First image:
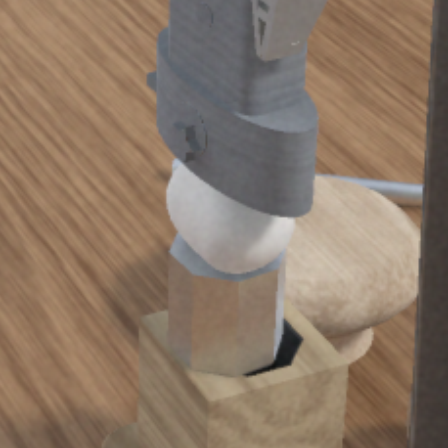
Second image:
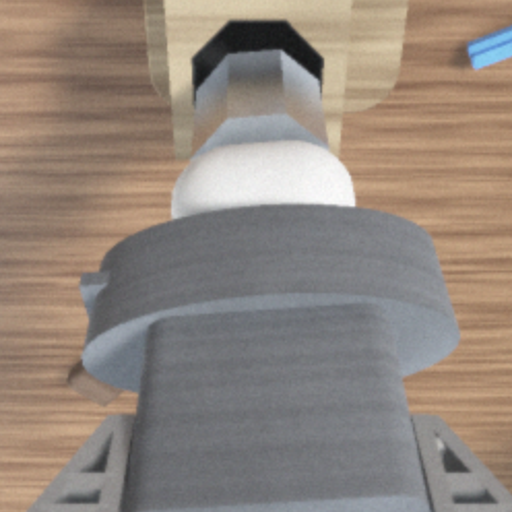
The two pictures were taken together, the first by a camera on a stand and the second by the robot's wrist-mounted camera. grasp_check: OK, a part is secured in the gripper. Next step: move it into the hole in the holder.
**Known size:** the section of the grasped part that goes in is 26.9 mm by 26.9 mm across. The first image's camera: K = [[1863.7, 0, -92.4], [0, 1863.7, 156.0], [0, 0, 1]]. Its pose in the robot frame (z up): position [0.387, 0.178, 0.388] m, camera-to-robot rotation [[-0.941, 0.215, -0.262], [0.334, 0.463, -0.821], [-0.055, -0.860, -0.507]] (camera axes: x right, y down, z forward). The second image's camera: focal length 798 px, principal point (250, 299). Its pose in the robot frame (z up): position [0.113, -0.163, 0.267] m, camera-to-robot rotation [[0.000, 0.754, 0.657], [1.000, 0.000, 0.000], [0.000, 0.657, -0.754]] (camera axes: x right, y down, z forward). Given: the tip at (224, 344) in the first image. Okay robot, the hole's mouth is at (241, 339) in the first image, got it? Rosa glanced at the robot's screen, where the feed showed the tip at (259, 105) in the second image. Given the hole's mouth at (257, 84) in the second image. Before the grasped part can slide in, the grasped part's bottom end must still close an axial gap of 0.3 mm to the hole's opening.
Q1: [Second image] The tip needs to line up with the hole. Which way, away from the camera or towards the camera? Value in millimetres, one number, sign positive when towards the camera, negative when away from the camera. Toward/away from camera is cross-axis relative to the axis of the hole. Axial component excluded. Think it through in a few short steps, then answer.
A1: The second image: tip at (259, 105), hole at (257, 84)
The first image: tip at (224, 344), hole at (241, 339)
Let g be the gap along the axis, d the offset away from the second image's camera, and s the offset to the right in the second image
s ≈ 0.3 mm
In the second image it looks 4.7 mm out along the axis: 0.44 g + 0.9 d = 4.7
In the first image it looks -1.4 mm out along the axis: 0.81 g - 0.3 d - 0.51 s = -1.4
Solving: g = 0.3 mm, d = 5.1 mm
So: 5.1

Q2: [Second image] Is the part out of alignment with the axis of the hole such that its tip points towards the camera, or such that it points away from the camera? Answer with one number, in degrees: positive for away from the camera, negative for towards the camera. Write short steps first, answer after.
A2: Tip at (259, 105)
50 mm back along its center line: (264, 240)
If it were straight, that would be at (261, 238)
The difference has a component of 2.0 px away from the camera
At about 4.5 px/mm, that's 2.0 / 4.5 = 0.4 mm
Its tail end leans asin(0.4 / 50) = 0° that way
So: 0

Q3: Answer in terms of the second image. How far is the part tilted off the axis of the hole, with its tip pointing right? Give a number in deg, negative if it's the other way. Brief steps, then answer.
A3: Tip at (259, 105)
50 mm back along its center line: (264, 240)
If it were straight, that would be at (261, 238)
The difference has a component of 3.4 px right
At about 5.59 px/mm, that's 3.4 / 5.59 = 0.6 mm
Its tail end leans asin(0.6 / 50) = 1° that way, so its tip points left
So: -1
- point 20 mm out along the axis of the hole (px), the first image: (244, 274)
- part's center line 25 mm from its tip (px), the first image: (227, 263)
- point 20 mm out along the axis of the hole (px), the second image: (258, 128)
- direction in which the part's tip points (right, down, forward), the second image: [-0.01, -0.66, 0.75]
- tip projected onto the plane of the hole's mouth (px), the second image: (259, 104)
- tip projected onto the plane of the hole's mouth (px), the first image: (224, 345)

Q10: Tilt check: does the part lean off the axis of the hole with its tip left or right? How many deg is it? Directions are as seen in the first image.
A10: 0 degrees
